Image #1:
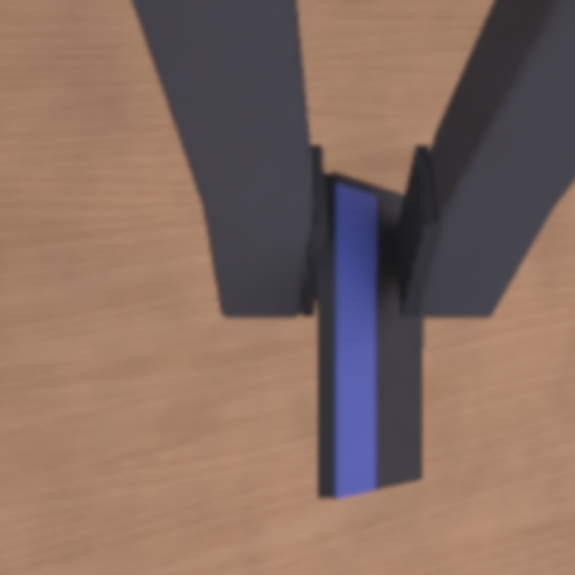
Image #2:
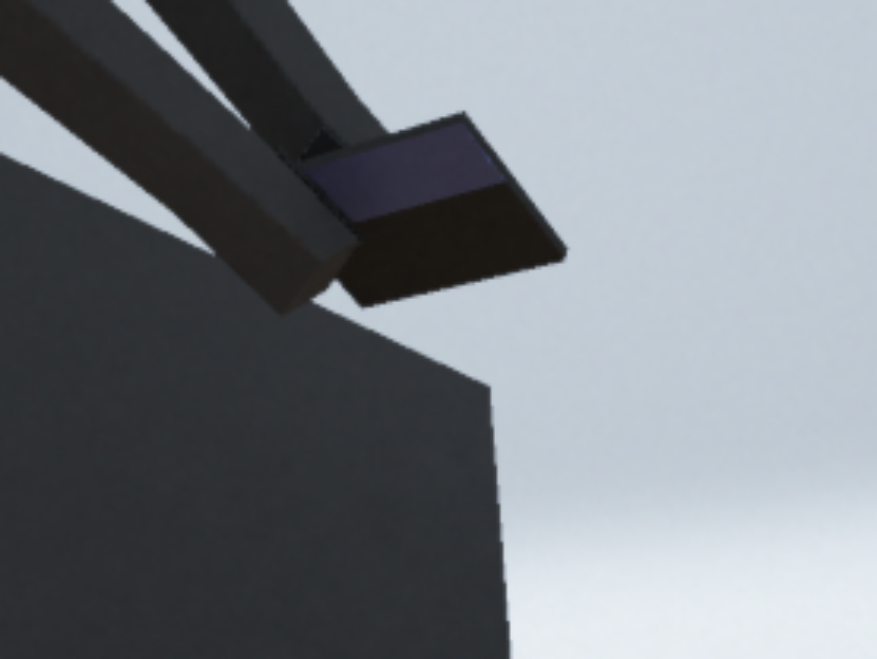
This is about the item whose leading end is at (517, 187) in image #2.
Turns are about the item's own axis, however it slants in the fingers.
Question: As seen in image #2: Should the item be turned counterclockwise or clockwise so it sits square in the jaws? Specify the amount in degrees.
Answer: clockwise, 31 degrees
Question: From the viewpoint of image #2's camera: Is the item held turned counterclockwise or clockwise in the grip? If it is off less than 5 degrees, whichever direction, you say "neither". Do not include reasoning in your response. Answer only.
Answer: counterclockwise
